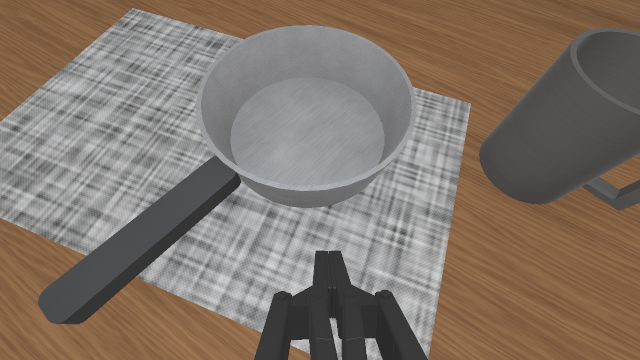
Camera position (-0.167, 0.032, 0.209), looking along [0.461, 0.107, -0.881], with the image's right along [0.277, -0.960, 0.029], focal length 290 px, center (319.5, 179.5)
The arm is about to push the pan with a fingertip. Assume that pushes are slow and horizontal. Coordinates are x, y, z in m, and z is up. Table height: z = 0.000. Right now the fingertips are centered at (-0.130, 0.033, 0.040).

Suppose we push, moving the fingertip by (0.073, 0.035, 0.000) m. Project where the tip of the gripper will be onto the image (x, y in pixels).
(307, 148)

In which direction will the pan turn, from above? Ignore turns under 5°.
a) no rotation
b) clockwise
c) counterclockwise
a

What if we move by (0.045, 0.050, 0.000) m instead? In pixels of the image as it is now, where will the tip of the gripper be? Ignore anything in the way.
(273, 175)

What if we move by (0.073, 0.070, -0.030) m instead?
(265, 158)
